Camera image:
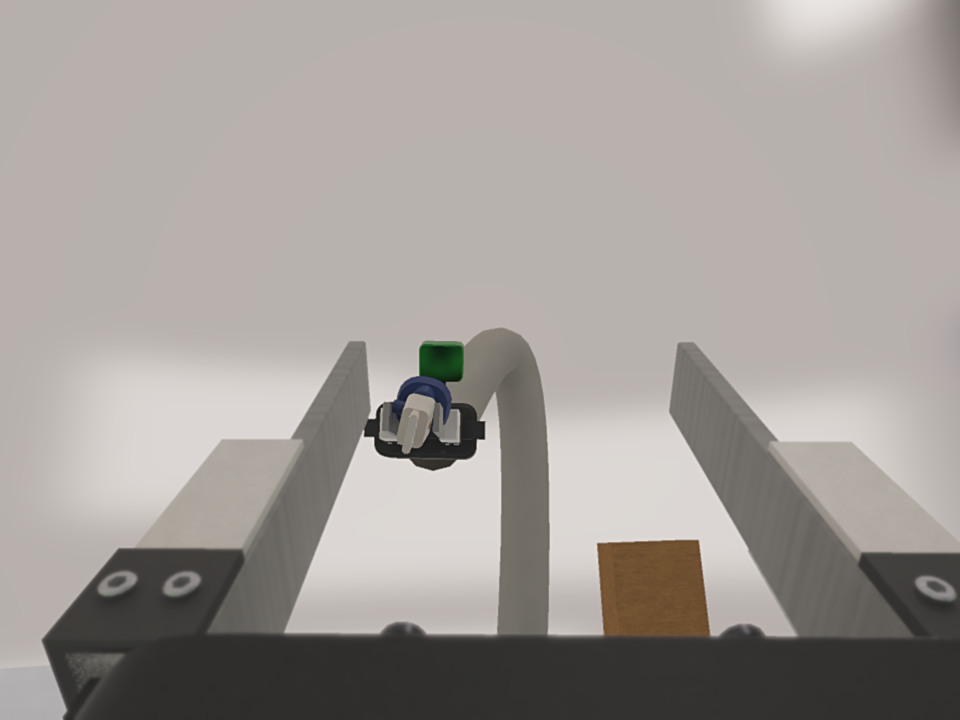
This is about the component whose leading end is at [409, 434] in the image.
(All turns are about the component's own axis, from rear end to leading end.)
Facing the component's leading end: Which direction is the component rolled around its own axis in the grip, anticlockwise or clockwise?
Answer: Clockwise

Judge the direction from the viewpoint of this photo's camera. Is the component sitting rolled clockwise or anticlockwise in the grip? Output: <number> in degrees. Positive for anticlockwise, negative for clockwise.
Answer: -13
